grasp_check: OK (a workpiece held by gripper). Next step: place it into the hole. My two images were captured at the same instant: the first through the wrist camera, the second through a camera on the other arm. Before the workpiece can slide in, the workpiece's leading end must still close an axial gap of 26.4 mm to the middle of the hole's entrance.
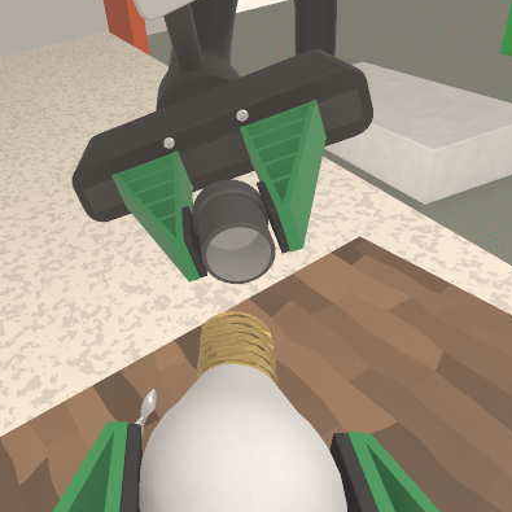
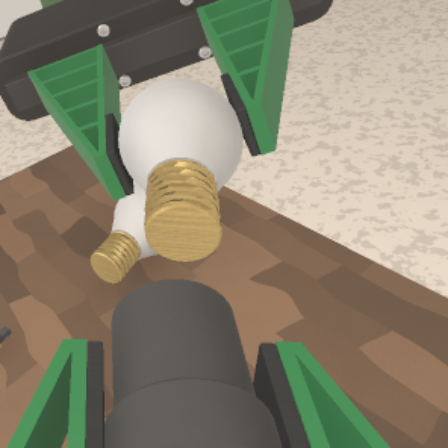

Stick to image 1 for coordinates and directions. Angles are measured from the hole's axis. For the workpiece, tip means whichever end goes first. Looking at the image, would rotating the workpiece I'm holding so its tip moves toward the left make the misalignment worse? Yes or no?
No
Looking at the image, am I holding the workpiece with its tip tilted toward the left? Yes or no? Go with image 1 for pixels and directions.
No
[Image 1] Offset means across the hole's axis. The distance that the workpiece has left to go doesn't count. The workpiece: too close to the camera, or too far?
Too far
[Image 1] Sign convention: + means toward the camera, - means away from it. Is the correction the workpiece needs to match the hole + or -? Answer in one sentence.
The correction is +.
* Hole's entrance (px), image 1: (238,254)
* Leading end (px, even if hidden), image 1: (235,337)
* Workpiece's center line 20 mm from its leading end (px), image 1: (236,406)
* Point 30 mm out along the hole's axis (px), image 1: (256,327)
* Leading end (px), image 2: (182,235)
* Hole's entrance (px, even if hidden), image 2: (172,321)
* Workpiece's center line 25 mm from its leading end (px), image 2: (180,166)
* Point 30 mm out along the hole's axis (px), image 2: (155,207)
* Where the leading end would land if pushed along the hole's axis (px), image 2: (204,341)
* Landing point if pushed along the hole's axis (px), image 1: (224,273)
